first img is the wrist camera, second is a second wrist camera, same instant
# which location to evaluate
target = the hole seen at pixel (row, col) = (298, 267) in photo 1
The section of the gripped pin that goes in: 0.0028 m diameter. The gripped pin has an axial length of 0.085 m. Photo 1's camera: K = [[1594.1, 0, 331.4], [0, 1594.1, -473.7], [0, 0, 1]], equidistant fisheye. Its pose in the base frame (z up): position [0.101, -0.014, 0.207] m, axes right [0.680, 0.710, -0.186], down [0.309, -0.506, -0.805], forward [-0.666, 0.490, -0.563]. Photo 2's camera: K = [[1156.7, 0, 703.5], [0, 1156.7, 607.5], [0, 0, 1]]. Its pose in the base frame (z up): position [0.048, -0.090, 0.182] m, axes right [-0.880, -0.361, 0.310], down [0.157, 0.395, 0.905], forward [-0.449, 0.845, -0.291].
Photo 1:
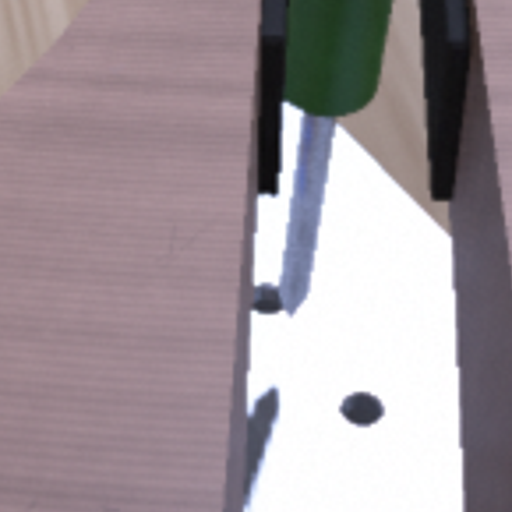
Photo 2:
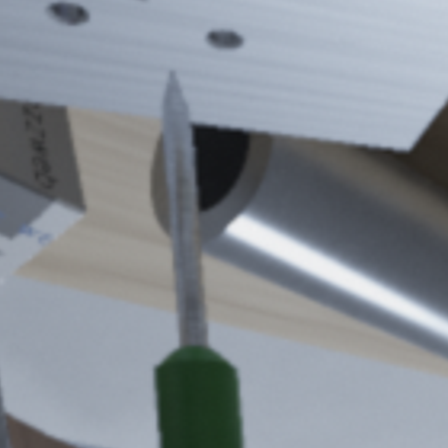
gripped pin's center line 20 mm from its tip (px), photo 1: (310, 179)

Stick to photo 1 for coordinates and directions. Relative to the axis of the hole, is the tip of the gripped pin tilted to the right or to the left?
left

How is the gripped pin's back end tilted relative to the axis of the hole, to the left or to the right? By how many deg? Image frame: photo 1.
right, 2°

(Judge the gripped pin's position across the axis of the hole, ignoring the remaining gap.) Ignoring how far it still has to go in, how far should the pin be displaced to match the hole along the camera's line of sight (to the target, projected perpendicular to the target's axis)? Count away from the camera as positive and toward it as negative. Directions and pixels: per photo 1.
+6.3 mm
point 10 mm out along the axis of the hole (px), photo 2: (236, 128)
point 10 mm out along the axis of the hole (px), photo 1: (271, 233)
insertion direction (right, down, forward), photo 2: [-0.15, -0.99, 0.05]
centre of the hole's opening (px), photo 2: (224, 40)
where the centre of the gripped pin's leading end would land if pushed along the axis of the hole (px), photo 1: (287, 353)
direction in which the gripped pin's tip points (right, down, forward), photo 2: [-0.11, -0.99, 0.06]

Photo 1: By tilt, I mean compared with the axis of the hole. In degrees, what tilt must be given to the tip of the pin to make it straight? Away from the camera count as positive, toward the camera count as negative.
-2°

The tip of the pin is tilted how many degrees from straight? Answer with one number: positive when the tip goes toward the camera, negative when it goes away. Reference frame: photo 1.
-2°
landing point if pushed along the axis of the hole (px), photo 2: (165, 19)
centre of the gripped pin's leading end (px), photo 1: (290, 317)
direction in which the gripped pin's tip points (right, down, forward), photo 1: [-0.10, 0.89, 0.45]
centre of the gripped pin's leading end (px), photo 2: (172, 71)
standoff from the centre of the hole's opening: 5.7 mm
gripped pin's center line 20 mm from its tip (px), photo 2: (187, 256)

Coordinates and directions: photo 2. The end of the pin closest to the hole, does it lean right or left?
It leans right.

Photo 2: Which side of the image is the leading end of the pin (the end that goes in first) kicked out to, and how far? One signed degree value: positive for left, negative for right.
-3°
